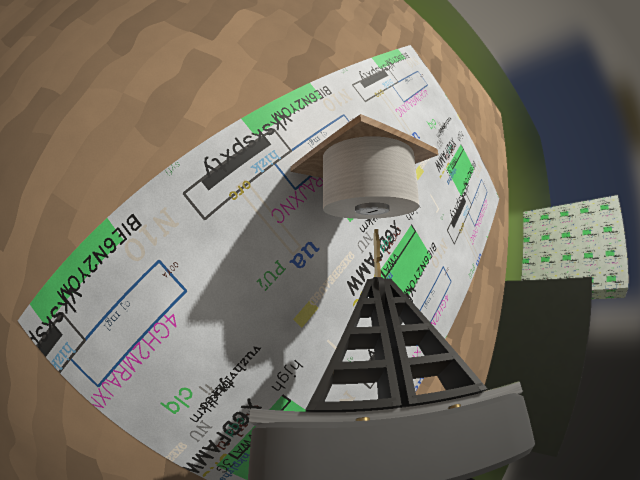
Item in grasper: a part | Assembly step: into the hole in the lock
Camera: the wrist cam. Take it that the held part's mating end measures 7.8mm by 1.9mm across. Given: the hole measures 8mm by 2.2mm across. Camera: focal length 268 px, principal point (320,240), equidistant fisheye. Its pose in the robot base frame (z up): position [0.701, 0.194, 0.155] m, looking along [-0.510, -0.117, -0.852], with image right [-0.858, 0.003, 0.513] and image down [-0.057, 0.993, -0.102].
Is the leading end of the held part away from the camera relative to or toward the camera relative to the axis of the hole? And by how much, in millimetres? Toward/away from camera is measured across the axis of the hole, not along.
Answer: Hard to tell from this view: somewhere between 2 mm away and 13 mm away. A closer look or another angle would help.

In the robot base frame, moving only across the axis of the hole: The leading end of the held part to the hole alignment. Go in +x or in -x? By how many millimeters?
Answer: +x, 4 mm

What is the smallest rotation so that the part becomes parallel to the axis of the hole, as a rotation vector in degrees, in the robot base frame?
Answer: [-1, 0, 0]

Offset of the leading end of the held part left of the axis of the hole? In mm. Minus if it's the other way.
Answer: -2

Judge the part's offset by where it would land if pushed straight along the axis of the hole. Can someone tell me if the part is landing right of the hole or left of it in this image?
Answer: It's landing right of it.

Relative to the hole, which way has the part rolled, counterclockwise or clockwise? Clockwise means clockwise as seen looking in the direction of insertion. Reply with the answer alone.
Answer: counterclockwise

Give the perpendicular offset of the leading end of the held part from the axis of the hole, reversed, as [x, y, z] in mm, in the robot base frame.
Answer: [3.9, 0.0, 1.7]
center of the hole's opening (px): (372,211)
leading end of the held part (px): (376,229)
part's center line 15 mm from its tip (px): (377,256)
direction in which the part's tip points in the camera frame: [-0.01, -0.99, 0.13]
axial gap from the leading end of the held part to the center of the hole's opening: 9 mm
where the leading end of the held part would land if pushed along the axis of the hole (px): (375,212)
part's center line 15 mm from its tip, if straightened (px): (376,256)
